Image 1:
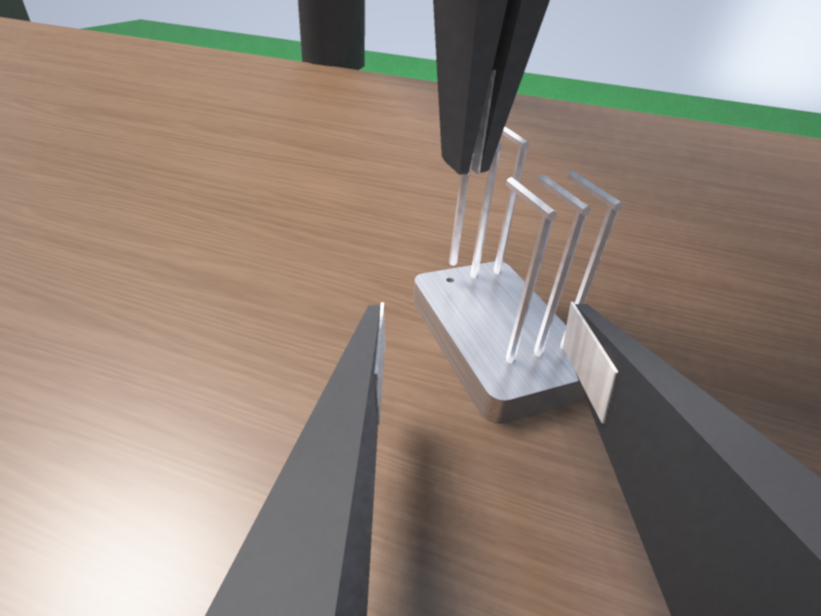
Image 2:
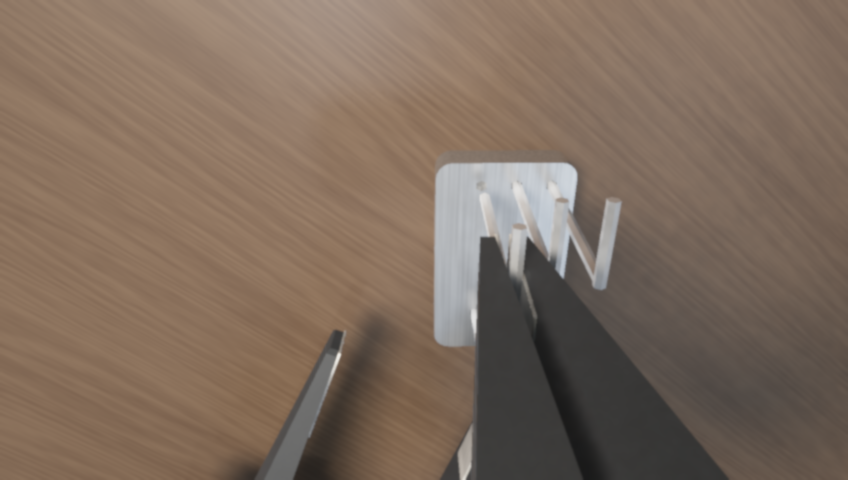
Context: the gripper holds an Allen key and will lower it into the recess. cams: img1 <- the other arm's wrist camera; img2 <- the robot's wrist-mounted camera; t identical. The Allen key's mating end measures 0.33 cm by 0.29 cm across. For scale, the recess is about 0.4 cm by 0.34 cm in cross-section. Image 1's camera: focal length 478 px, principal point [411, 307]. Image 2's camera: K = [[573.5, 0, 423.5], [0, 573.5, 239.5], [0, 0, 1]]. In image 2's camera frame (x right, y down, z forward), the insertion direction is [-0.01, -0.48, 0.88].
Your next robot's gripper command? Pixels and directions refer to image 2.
It's lined up and straight, so guide it straight in.
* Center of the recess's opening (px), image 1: [450, 280]
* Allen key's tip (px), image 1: [452, 263]
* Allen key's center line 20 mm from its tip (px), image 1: [458, 221]
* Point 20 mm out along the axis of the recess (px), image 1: [455, 240]
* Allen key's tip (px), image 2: [484, 196]
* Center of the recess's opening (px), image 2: [481, 186]
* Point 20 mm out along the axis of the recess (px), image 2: [487, 212]
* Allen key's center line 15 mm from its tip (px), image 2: [489, 218]
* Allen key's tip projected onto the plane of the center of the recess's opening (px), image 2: [481, 186]
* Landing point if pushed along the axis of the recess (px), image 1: [450, 280]
